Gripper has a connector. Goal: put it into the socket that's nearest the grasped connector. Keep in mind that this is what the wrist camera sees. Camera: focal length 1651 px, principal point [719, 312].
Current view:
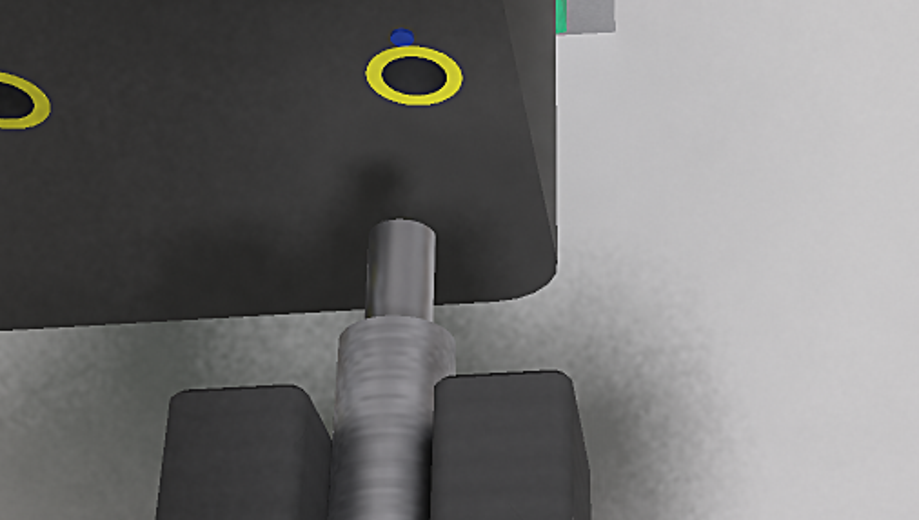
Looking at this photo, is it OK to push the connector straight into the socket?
Not yet. Move the connector 1.9 mm away from the viewer. Then push it straight in.
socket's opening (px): [414, 76]
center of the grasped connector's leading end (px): [402, 228]
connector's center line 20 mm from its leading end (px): [392, 445]
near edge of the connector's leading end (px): [403, 216]
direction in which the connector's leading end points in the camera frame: [-0.06, -0.87, 0.49]
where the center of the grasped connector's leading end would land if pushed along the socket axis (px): [410, 62]
